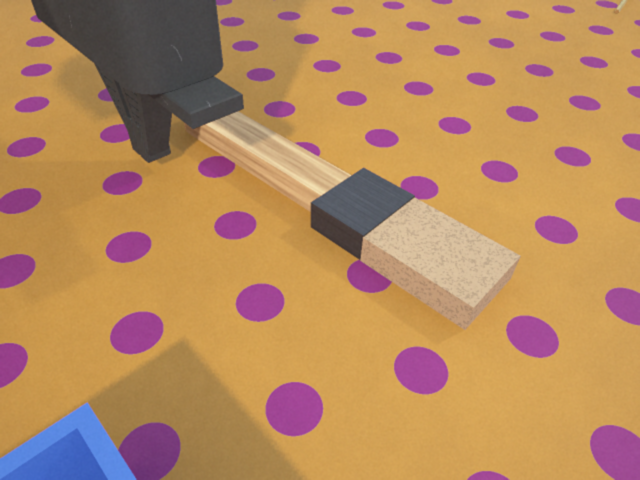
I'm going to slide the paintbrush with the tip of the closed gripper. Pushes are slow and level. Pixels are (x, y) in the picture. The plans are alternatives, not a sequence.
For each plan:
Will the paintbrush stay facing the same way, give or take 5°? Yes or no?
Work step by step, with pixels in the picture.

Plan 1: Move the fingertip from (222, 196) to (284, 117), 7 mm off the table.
Center of mass: (332, 194)
Looking along the push, its line passes 41 mm left of the center of mass.
Pushing on the left turns it clockwise.
Answer: No

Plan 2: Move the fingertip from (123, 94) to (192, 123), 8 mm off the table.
Center of mass: (332, 194)
Looking along the push, its line passes 6 mm left of the center of mass.
The fingertip meets that side 35° from head-on, so it slides along it, and the force ends up near the center of mass.
Answer: Yes

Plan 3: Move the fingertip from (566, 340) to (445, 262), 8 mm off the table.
Center of mass: (332, 194)
The line of the push goes through the center of mass.
That leaves almost no lever to turn it.
Answer: Yes

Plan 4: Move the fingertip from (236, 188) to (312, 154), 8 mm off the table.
Center of mass: (332, 194)
Looking along the push, its line passes 25 mm left of the center of mass.
Pushing on the left turns it clockwise.
Answer: No

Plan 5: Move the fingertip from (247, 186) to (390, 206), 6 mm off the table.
Center of mass: (332, 194)
Looking along the push, its line passes 2 mm right of the center of mass.
That leaves almost no lever to turn it.
Answer: Yes

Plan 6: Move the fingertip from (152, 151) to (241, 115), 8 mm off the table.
Center of mass: (332, 194)
Looking along the push, its line passes 72 mm left of the center of mass.
Pushing on the left turns it clockwise.
Answer: No
